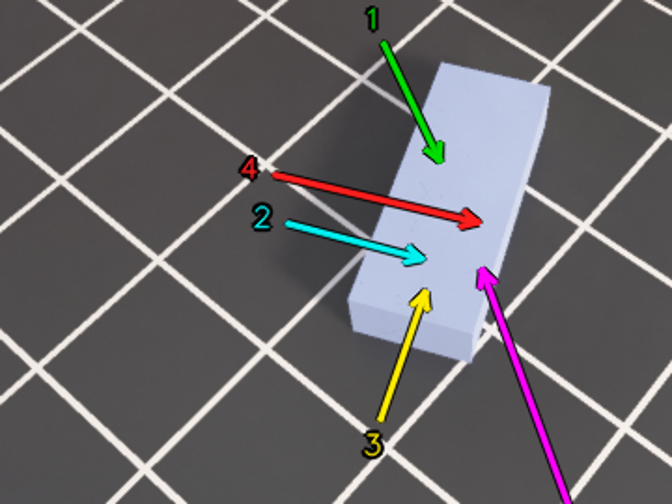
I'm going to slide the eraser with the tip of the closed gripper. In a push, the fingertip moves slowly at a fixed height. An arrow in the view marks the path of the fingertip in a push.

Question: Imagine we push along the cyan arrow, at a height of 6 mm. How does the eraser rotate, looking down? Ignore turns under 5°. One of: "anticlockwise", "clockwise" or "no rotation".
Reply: anticlockwise

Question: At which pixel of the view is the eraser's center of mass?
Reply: (455, 204)

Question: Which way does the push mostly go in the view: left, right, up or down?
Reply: right
